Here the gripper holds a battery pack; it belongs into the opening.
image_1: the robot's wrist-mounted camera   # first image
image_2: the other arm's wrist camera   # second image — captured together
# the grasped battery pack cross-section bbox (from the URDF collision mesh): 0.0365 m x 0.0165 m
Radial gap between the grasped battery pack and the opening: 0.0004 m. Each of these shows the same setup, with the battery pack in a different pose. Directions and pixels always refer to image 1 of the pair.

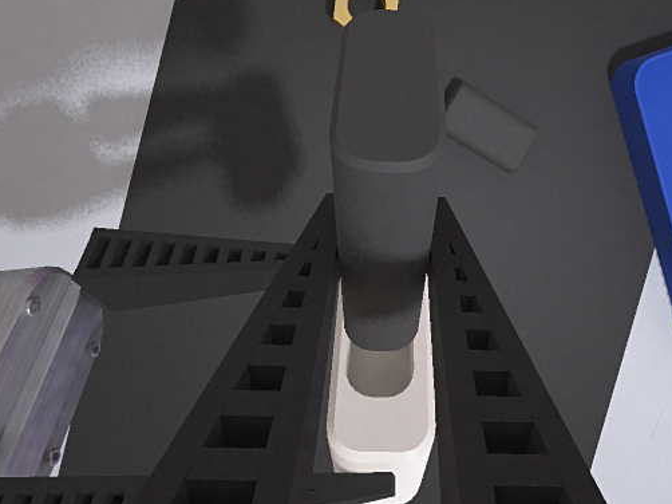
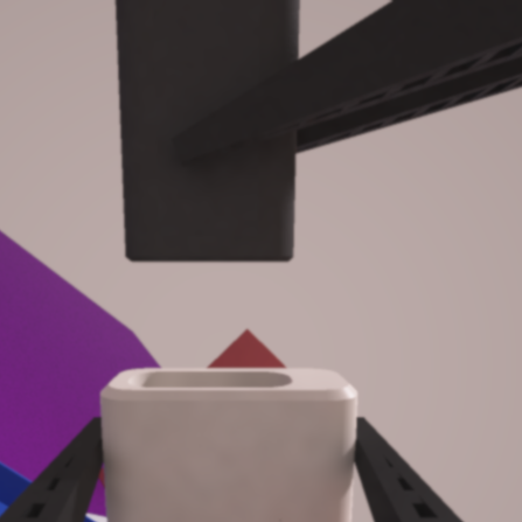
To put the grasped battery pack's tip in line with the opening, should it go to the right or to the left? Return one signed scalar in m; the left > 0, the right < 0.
0.0000
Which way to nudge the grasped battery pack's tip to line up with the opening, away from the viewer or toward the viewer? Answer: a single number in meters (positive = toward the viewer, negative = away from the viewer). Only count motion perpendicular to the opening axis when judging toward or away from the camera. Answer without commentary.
0.0000
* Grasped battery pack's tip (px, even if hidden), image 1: [383, 275]
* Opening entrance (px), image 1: [381, 324]
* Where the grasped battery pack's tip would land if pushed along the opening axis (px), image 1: [381, 324]

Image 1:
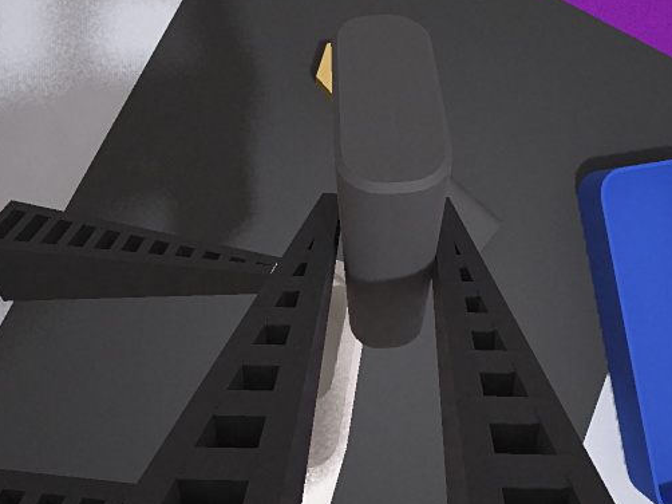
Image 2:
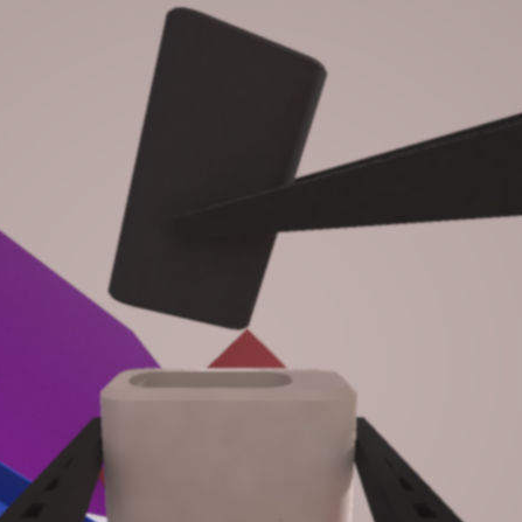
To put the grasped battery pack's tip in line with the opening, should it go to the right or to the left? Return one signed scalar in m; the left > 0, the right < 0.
0.0149
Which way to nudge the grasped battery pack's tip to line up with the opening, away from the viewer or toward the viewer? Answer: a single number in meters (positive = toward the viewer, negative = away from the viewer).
0.0087
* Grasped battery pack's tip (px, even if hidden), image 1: [382, 271]
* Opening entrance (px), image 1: [305, 328]
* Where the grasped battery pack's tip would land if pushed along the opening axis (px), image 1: [372, 310]
